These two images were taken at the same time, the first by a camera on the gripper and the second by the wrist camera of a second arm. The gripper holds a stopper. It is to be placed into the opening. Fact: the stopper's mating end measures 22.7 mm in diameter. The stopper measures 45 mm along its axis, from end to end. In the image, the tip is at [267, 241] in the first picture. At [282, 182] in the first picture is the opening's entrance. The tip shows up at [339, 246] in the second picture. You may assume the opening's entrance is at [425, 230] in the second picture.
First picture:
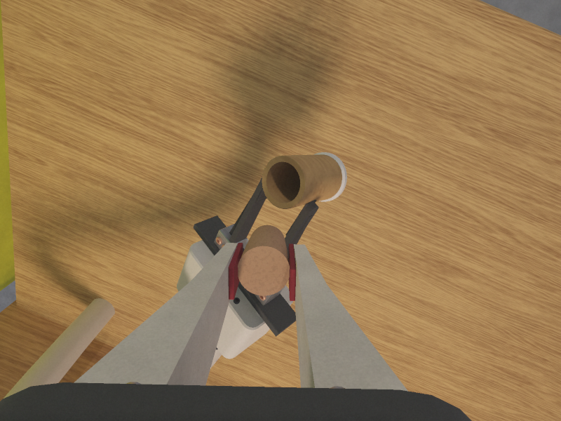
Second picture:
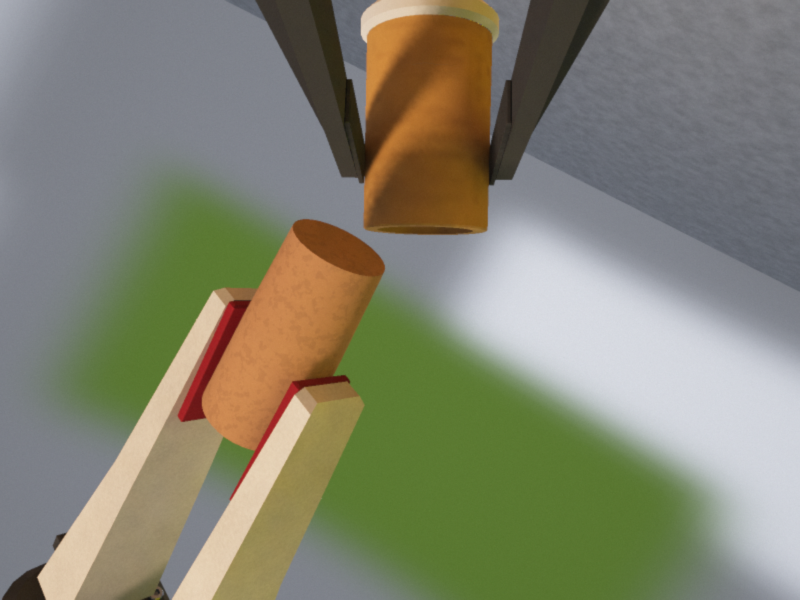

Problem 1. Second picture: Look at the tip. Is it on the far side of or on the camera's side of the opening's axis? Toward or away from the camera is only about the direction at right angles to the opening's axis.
camera's side
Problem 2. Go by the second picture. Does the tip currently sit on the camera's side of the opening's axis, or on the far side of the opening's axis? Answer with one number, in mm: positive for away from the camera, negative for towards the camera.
-29.7
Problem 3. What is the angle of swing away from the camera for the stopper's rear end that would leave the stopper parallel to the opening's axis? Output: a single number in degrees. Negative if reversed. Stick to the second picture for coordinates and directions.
-24
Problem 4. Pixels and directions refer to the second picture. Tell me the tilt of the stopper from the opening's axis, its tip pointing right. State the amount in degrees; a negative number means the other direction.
26
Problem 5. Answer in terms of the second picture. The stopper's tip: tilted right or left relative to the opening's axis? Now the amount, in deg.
right, 26 degrees
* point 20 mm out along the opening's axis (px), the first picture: [260, 185]
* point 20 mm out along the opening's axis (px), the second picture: [423, 311]
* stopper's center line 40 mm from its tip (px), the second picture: [263, 395]
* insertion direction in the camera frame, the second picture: [0.02, -1.00, -0.03]
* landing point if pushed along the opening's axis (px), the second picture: [340, 216]
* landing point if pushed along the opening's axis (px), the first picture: [273, 239]
